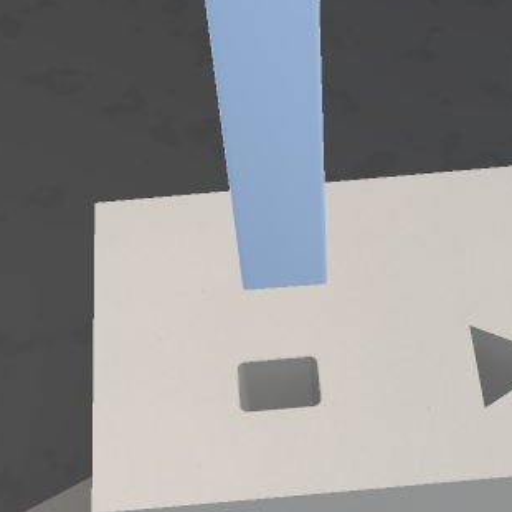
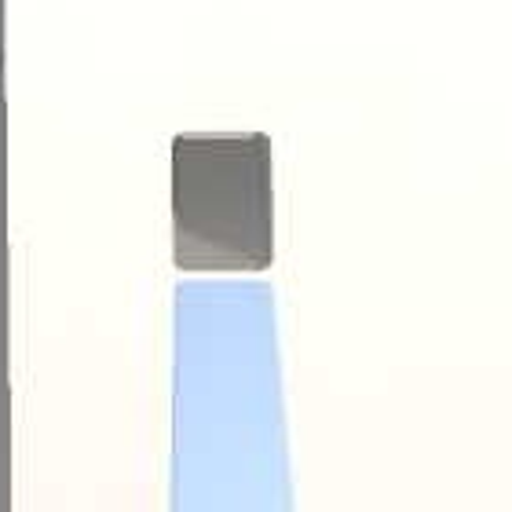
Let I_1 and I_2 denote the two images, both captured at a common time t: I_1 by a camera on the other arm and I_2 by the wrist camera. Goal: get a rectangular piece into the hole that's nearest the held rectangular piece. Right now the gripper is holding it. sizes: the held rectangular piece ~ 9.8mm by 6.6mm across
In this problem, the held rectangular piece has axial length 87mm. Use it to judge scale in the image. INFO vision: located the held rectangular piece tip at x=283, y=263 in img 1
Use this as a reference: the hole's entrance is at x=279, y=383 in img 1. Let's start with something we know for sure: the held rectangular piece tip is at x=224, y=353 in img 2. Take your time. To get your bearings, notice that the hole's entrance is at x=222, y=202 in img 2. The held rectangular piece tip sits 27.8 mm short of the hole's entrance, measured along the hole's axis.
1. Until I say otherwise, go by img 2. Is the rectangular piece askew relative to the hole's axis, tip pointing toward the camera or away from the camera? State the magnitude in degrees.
0.0 degrees

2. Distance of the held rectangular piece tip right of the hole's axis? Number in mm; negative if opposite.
-0.3

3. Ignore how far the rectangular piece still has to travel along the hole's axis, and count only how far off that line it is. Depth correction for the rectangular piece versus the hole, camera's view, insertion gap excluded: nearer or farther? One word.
nearer

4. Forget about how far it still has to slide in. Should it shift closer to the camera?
Yes
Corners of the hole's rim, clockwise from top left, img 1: x=237, y=362, x=316, y=355, x=321, y=404, x=240, y=411
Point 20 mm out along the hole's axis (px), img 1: x=270, y=300
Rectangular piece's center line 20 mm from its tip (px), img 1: x=274, y=150
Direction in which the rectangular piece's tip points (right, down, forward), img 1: [0.05, 0.55, 0.84]
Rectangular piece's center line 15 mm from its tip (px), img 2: x=227, y=441
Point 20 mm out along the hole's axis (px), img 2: x=225, y=287
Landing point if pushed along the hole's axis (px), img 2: x=219, y=225
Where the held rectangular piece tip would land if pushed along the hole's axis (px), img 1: x=292, y=383
